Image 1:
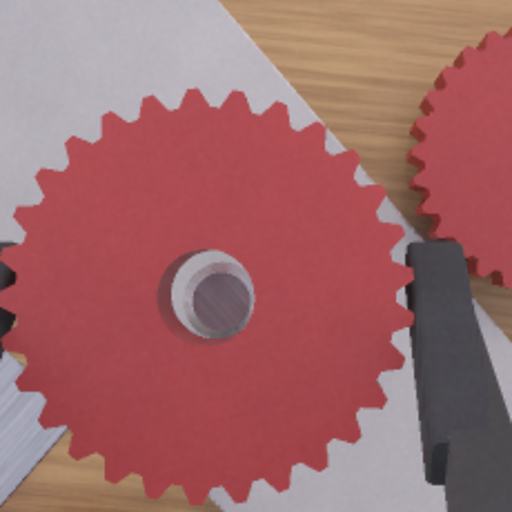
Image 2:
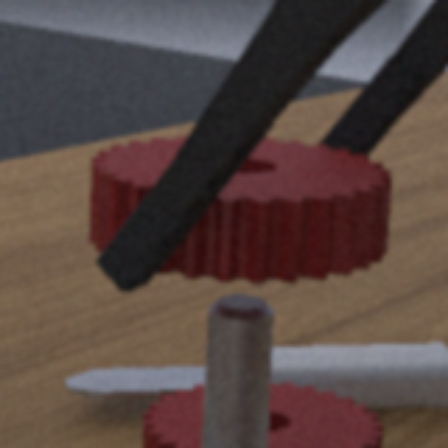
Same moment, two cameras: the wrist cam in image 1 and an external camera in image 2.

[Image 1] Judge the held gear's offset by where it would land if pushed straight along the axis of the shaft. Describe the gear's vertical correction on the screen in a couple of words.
Move it down
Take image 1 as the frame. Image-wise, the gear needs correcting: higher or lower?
Lower
